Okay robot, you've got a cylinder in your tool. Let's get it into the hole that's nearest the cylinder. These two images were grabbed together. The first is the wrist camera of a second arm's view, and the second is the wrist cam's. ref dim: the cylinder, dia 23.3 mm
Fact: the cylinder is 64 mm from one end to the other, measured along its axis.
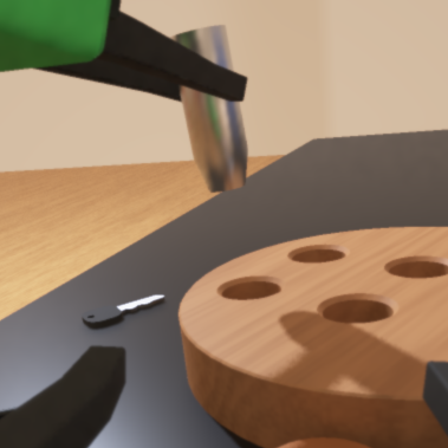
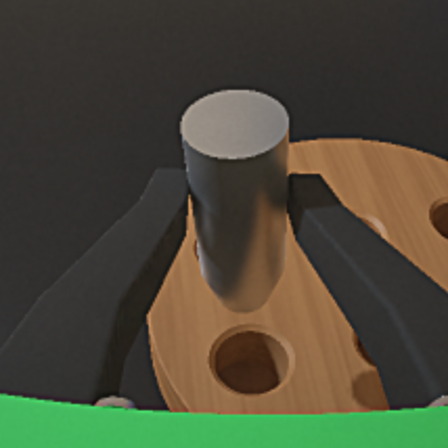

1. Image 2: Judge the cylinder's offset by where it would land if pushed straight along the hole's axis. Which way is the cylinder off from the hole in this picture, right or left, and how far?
Left, 5.9 mm

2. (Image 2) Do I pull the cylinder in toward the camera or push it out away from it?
Push it out away from the camera, 3.0 mm.

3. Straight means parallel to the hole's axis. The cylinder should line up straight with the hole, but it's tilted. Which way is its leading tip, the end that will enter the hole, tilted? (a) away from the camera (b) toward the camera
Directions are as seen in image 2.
a

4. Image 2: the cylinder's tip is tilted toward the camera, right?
no

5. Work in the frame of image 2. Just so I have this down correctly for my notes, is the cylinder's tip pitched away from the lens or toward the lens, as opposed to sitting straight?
Away

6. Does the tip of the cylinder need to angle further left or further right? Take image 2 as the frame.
Further left

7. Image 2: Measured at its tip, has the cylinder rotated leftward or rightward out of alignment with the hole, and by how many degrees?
Rightward, 5°
